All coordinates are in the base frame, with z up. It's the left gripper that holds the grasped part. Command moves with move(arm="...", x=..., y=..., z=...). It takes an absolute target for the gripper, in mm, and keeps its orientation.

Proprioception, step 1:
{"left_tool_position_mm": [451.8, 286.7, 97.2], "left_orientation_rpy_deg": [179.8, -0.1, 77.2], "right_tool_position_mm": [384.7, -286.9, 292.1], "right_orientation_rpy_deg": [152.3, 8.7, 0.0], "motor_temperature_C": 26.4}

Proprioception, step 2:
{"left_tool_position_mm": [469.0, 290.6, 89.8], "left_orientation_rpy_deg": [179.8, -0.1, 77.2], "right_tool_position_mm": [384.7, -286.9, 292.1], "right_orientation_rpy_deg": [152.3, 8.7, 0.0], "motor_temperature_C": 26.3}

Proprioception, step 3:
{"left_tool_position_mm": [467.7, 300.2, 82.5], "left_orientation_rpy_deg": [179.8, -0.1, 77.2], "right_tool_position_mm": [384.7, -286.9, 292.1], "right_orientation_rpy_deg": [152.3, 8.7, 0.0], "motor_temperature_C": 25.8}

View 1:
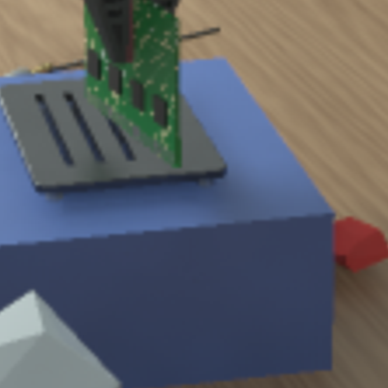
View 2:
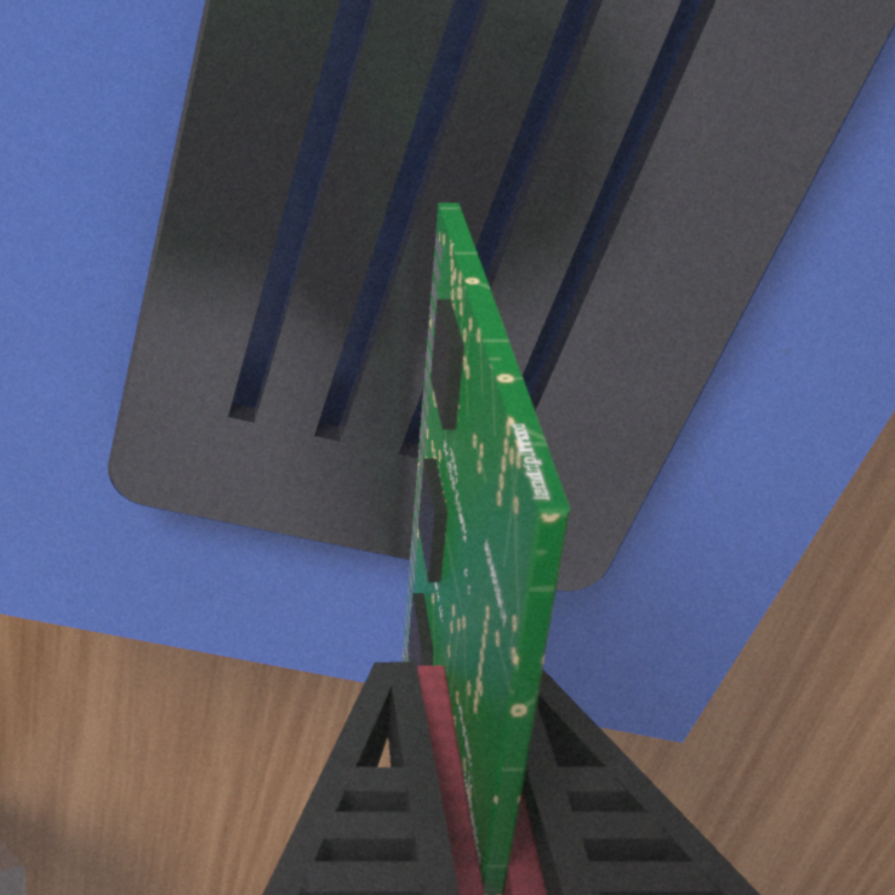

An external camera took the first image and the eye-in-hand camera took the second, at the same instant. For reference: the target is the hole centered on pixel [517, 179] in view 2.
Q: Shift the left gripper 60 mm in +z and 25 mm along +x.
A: move(arm="left", x=492.7, y=300.2, z=142.5)
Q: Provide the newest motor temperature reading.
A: 25.8 C
